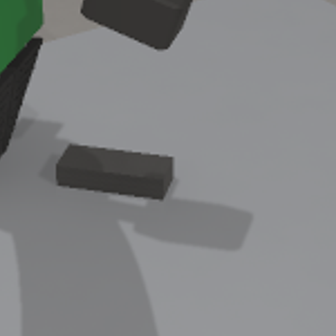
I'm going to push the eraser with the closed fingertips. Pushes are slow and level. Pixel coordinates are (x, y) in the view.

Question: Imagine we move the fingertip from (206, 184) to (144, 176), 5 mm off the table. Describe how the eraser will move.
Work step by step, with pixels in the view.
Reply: In the view, it goes mostly left.
The center of mass is at (115, 171).
The push's line passes through the center of mass.
Pushing left, through the center of mass, slides it with almost no turn.
Answer: It slides along with almost no turn.
